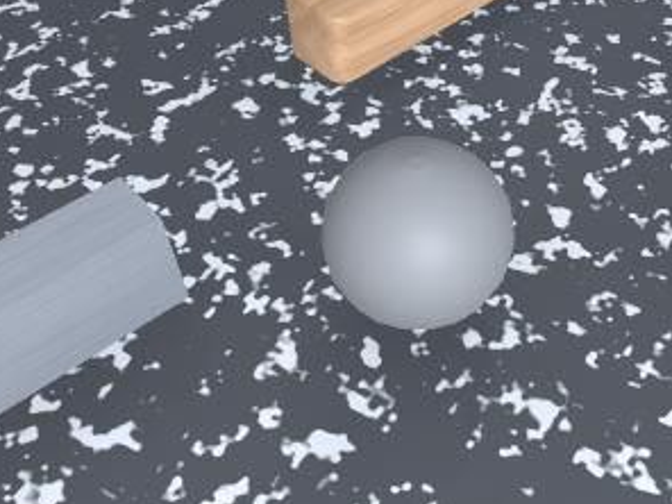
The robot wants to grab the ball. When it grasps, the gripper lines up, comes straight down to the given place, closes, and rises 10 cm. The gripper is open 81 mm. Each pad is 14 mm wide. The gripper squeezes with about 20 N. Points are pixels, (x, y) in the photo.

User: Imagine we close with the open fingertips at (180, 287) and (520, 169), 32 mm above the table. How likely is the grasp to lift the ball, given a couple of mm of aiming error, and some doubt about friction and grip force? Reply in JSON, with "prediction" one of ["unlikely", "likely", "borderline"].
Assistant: {"prediction": "borderline"}
